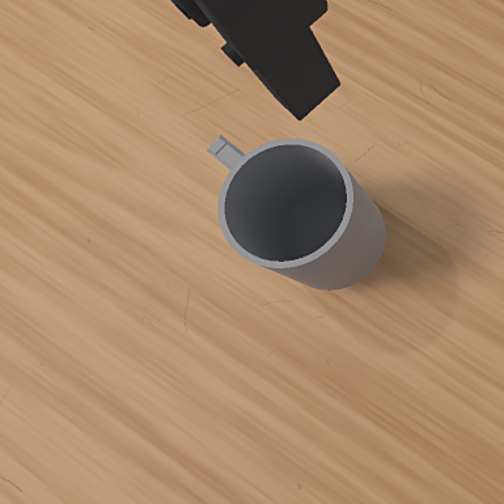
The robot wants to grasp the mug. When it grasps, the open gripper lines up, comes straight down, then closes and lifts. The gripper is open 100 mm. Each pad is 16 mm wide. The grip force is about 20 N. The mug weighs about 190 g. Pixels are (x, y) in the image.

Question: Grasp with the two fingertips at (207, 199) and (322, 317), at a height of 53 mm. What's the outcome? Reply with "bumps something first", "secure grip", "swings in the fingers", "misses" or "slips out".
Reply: slips out
